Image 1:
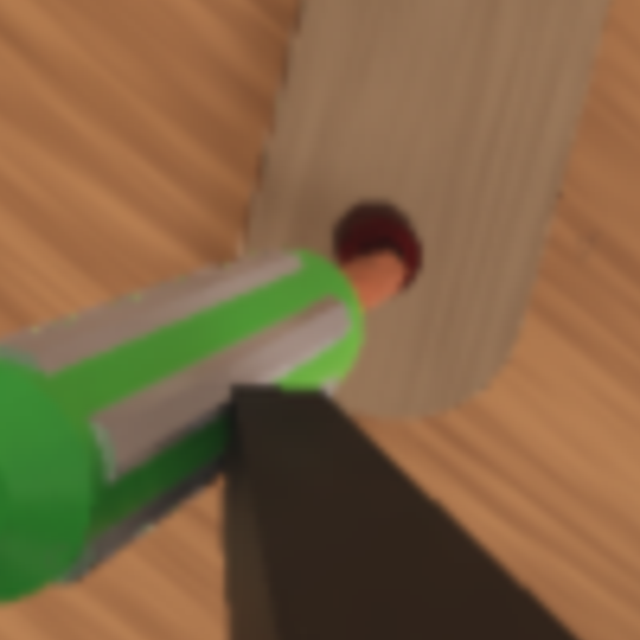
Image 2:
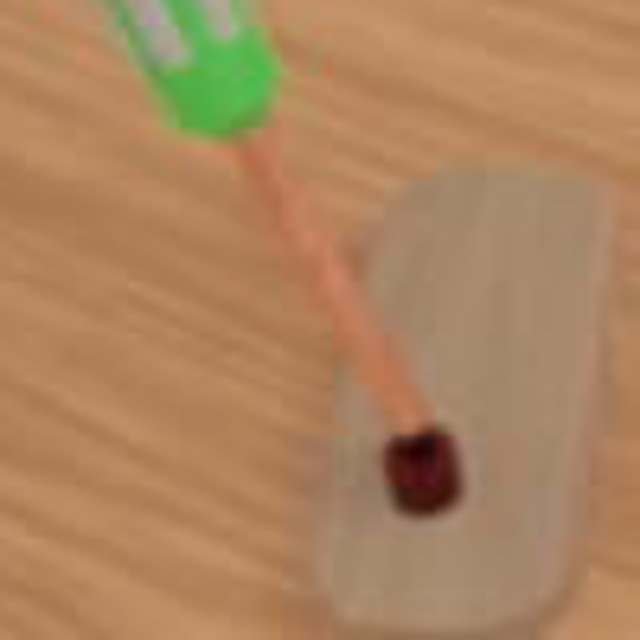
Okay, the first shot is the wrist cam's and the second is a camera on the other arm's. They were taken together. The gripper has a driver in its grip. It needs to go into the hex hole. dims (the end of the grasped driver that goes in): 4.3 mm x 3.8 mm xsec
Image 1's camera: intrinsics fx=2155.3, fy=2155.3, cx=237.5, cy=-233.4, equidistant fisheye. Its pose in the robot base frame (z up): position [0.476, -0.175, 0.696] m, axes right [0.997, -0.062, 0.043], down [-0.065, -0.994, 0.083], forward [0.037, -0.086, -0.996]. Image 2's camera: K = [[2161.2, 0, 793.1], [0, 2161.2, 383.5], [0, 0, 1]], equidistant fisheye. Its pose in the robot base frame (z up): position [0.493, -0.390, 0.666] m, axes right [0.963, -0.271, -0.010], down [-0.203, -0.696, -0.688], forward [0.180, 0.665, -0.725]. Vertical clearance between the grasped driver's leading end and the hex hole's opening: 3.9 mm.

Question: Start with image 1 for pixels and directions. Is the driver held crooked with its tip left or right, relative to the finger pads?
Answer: Right
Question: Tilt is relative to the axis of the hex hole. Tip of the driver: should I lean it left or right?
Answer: Left.
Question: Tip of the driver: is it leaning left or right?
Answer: Right.
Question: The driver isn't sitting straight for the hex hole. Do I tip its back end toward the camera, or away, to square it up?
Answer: Away
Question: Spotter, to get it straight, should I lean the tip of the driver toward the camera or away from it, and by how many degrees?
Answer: Toward the camera, 17°
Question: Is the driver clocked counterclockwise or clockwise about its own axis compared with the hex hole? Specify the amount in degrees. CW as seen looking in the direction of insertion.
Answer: Unclear from this view: somewhere between 33 degrees clockwise and 2 degrees counterclockwise. I'd look again from closer, or from another side.
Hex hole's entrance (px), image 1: x=380, y=259
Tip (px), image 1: x=384, y=272
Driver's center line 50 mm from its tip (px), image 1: x=256, y=340
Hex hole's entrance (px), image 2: x=418, y=450
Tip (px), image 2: x=412, y=424
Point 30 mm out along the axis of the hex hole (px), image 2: x=375, y=233
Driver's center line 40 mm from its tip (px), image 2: x=230, y=102
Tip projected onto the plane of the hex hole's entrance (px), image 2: x=417, y=450
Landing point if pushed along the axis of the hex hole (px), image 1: x=379, y=259
